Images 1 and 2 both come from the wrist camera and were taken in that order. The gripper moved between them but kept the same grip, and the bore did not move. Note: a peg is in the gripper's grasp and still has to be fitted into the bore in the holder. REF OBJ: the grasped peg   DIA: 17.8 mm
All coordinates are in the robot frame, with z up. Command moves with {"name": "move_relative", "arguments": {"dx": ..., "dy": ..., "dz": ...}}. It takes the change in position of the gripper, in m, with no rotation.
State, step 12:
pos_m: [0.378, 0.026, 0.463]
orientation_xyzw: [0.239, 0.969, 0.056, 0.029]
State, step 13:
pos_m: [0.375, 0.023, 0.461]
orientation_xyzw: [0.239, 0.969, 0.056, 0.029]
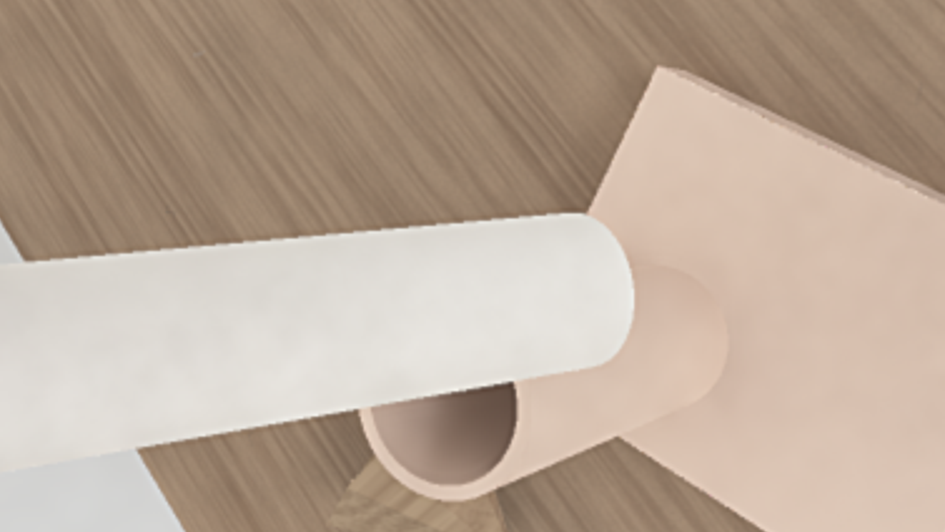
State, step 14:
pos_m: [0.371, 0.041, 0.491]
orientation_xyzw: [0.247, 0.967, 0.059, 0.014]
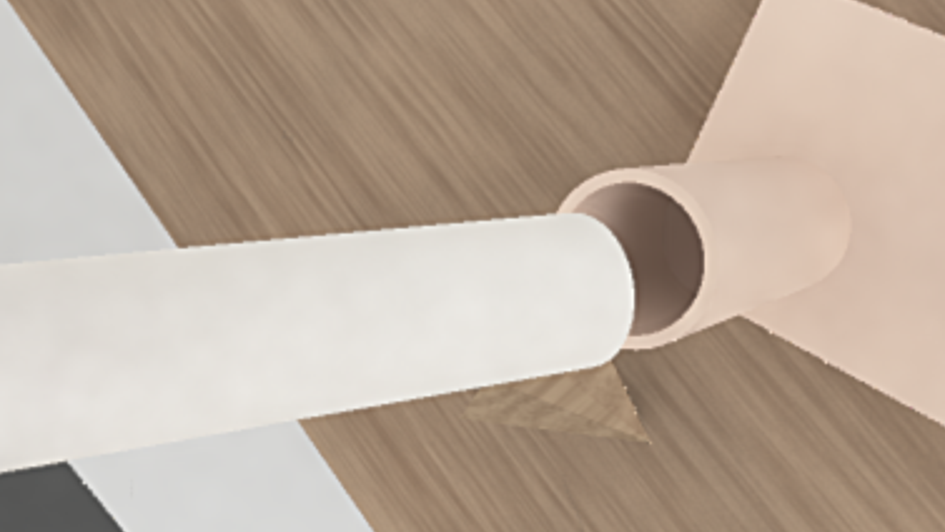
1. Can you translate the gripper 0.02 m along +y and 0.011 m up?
{"name": "move_relative", "arguments": {"dx": 0.000, "dy": 0.020, "dz": 0.011}}
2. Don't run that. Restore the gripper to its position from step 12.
{"name": "move_relative", "arguments": {"dx": 0.007, "dy": -0.015, "dz": -0.028}}
